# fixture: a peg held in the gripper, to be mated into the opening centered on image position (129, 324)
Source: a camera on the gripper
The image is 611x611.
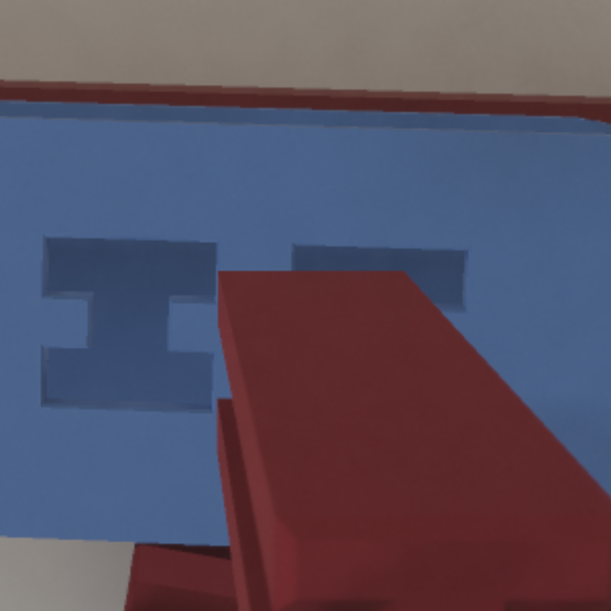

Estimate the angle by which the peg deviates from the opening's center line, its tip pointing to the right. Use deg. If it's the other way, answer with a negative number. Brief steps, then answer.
Tip at [308, 359]
50 mm back along its center line: [357, 474]
If it were straight, that would be at [325, 473]
The difference has a component of 32.3 px to the right
At about 11.97 px/mm, that's 32.3 / 11.97 = 2.7 mm
Its back end leans asin(2.7 / 50) = 3° that way, so its tip points to the left
=> -3
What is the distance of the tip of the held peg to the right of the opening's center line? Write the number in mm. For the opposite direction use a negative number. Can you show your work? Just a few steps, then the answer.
Tip at [308, 359], opening at [129, 324]
Gap along the axis ≈ 30.6 mm
Pushed straight in, it lands at [301, 313]
Its miss has a component of 172.1 px to the right
Scale that way ≈ 7.83 px/mm
Offset = 172.1 / 7.83 = 22.0 mm
=> +22.0
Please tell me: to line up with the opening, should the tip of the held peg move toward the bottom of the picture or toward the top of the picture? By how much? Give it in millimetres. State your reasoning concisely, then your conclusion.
Tip at [308, 359], opening at [129, 324]
Gap along the axis ≈ 30.6 mm
Pushed straight in, it lands at [301, 313]
Its miss has a component of 13.1 px toward the top of the picture
Scale that way ≈ 7.72 px/mm
Offset = 13.1 / 7.72 = 1.7 mm
=> down, 1.7 mm
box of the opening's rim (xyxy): [43, 237, 216, 410]
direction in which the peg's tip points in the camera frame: [0.00, -0.20, 0.98]
